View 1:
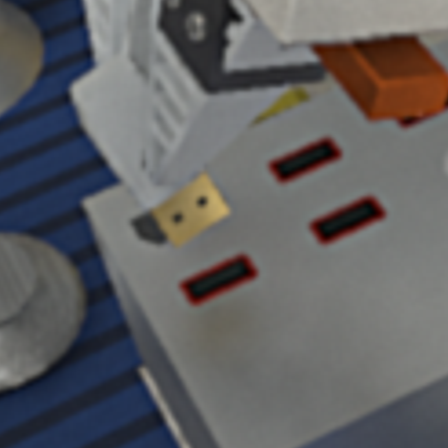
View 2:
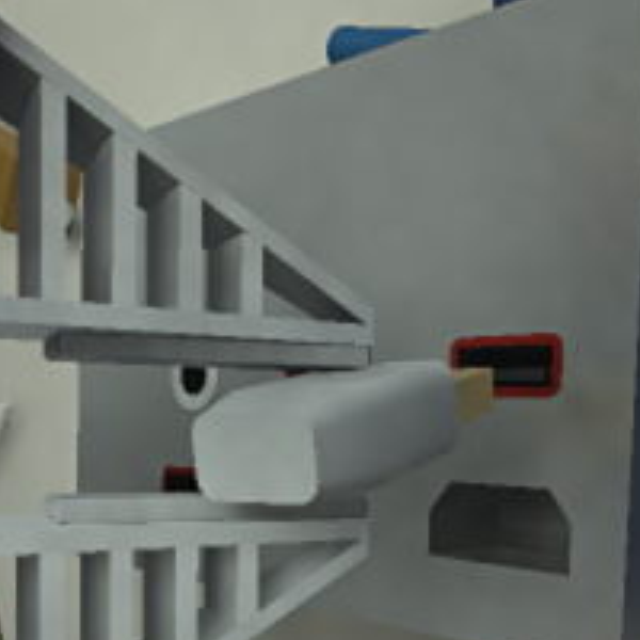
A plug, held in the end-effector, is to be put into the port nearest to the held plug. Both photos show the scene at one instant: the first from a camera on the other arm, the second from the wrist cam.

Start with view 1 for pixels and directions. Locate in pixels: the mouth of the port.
(219, 279)
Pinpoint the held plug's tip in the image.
(199, 224)
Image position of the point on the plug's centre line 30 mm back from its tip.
(120, 105)
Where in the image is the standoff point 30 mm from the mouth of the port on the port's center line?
(189, 170)
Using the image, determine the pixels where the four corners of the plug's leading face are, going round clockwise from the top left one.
(168, 236), (221, 199), (231, 212), (176, 249)
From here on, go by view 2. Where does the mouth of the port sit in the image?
(503, 366)
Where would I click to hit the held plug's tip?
(438, 391)
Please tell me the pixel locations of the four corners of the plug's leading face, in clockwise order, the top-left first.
(385, 372), (492, 367), (495, 410), (388, 413)
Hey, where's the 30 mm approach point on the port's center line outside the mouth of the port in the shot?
(330, 347)
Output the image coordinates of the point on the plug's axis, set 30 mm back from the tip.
(293, 442)
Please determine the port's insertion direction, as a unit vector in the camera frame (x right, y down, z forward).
[0.74, -0.02, 0.67]
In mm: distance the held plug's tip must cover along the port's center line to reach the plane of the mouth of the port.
12.6 mm
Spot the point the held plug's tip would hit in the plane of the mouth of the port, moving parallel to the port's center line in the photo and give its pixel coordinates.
(502, 395)
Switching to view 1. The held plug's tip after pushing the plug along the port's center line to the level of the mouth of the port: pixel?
(211, 267)
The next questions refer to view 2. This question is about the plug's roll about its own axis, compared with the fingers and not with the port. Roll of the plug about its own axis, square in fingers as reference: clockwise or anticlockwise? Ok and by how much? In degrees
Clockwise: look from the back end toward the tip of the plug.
Anticlockwise, 1°
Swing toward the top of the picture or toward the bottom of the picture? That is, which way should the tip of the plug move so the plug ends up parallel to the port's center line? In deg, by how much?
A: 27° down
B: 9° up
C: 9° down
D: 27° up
C
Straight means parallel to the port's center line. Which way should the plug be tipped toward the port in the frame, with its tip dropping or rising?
dropping
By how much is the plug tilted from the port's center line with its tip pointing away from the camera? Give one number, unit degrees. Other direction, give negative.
13
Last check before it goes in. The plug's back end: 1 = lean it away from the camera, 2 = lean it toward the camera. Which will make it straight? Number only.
1
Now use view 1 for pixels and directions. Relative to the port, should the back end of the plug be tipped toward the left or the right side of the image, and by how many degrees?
Toward the right side, 14 degrees
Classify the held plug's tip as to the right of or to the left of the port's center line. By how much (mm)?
Left, 0.8 mm
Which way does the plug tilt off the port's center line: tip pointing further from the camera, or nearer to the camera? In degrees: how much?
Nearer, 8°
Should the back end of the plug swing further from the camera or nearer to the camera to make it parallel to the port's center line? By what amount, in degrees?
Nearer, 8°
